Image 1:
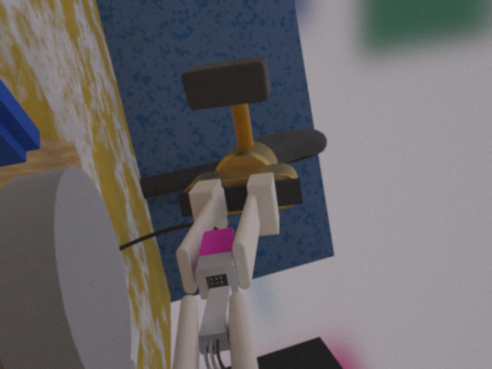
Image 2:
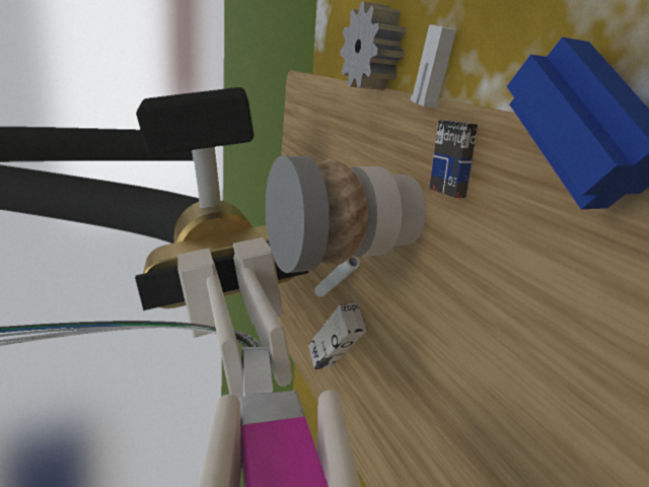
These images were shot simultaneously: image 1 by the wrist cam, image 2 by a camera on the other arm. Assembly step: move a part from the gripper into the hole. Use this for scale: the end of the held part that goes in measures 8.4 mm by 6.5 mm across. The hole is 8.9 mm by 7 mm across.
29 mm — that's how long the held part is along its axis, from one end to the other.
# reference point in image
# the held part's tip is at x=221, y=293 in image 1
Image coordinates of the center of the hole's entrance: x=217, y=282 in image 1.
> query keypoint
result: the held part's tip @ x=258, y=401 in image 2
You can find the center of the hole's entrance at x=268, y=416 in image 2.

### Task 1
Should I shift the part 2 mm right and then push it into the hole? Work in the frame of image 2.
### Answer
No. Swing the part's rear end 4° left, pivoting on its leading end. Turn it 3° clockwise, as seen from its rear end. Then make that move, and push it straight in.
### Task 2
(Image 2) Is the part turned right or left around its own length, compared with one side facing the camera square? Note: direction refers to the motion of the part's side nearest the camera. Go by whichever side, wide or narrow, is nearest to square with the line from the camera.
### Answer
right
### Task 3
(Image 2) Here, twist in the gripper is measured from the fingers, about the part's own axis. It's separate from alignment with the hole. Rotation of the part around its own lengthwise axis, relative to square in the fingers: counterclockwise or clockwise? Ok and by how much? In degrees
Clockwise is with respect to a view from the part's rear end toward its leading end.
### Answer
counterclockwise, 12°
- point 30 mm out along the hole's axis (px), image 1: x=213, y=328
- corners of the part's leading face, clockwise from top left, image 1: x=209, y=288, x=230, y=284, x=233, y=298, x=213, y=302
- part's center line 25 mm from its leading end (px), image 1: x=214, y=336
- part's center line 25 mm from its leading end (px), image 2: x=256, y=360
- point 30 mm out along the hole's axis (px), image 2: x=257, y=364
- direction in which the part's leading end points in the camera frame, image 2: [0.18, 0.24, -0.96]
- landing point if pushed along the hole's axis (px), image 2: x=261, y=419
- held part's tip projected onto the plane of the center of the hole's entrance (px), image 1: x=222, y=282
